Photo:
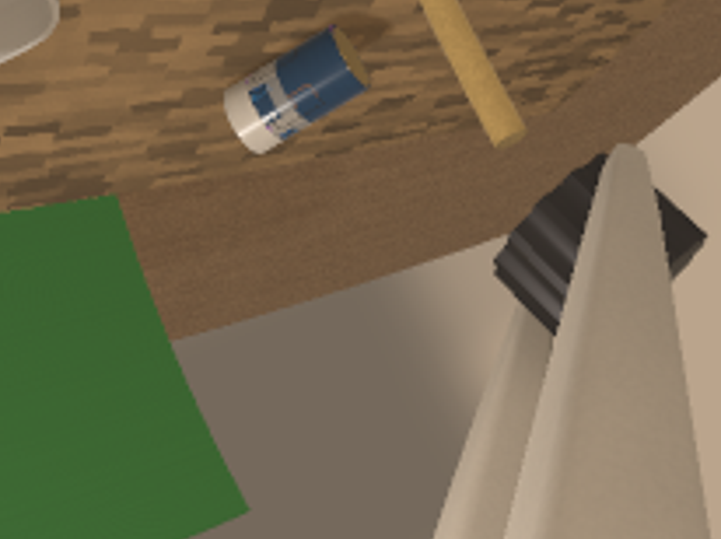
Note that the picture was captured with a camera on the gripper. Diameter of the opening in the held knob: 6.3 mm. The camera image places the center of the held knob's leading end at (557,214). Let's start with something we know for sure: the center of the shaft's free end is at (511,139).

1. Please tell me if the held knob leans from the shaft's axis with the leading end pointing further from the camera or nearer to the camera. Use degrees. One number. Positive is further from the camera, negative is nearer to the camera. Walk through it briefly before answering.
If it were straight, the held knob would be seen about 81° from end-on
It's seen about 77° from end-on
Its rear end leans 81 - 77 = 4° nearer to the camera, so its leading end points further from the camera
Final answer: +4
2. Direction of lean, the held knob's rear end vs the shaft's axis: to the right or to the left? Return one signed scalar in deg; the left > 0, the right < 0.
-15
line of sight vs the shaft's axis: 75°
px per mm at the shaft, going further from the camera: 1.6
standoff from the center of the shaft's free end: 14.3 mm
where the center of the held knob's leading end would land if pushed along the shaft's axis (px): (512,135)
